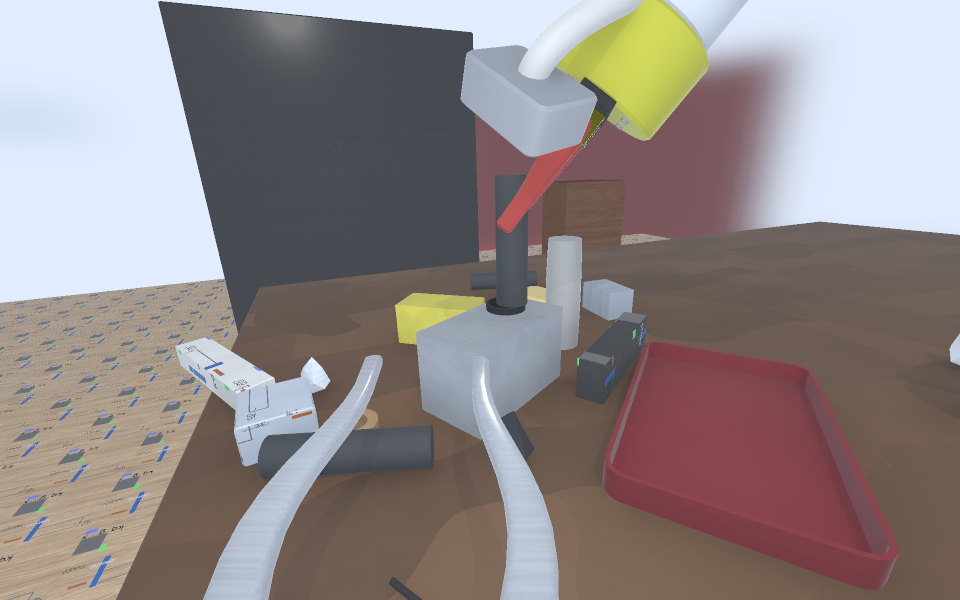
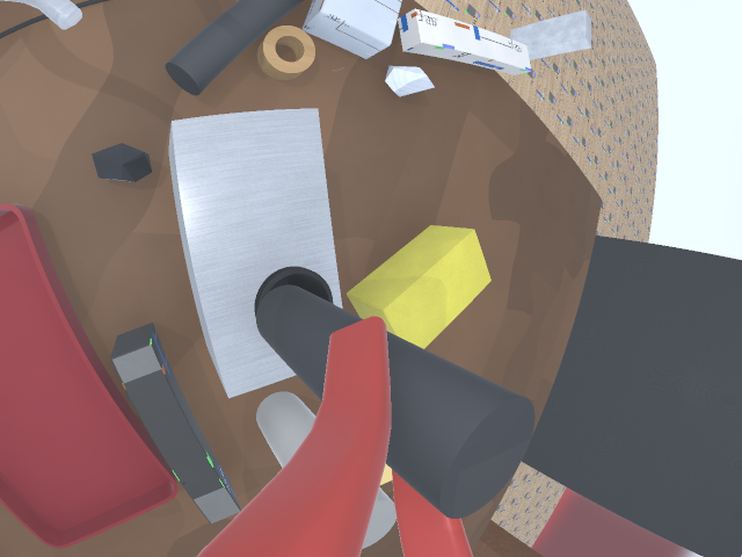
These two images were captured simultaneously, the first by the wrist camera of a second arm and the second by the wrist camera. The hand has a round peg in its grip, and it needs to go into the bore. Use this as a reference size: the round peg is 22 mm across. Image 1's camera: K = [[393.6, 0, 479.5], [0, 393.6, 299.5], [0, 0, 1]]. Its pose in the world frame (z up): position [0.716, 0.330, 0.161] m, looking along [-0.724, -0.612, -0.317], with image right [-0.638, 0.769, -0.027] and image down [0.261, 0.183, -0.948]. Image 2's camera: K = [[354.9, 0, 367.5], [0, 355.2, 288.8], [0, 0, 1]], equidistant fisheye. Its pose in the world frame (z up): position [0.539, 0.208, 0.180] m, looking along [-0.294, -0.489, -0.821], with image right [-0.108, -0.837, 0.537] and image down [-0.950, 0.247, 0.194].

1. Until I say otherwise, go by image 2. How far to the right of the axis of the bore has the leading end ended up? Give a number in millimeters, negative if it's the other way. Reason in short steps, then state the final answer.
Leading end at [286, 316], bore at [297, 308]
Gap along the axis ≈ 0.1 mm
Pushed straight in, it lands at [286, 316]
Its miss has a component of 11.3 px to the left
Scale that way ≈ 2.74 px/mm
Offset = 11.3 / 2.74 = 4.1 mm
Answer: -4.1

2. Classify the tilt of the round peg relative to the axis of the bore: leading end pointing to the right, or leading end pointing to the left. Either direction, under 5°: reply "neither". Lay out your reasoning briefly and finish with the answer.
Leading end at [286, 316]
50 mm back along its center line: [364, 374]
If it were straight, that would be at [364, 374]
The difference has a component of 0.0 px to the left
At about 3.96 px/mm, that's 0.0 / 3.96 = 0.0 mm
Its rear end leans asin(0.0 / 50) = 0° that way
Answer: neither

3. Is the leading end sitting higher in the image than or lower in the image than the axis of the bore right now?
Lower

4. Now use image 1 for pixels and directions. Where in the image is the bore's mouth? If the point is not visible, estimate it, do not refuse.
[505, 302]

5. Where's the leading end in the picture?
[511, 302]

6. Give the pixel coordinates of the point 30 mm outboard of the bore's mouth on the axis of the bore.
[505, 261]

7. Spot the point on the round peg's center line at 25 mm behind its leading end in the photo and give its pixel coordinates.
[511, 268]

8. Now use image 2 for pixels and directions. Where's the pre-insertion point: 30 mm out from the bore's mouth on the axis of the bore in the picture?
[338, 335]

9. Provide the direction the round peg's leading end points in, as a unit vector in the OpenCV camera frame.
[-0.54, -0.19, 0.82]

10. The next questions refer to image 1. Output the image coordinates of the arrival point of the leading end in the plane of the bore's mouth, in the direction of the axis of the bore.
[511, 302]
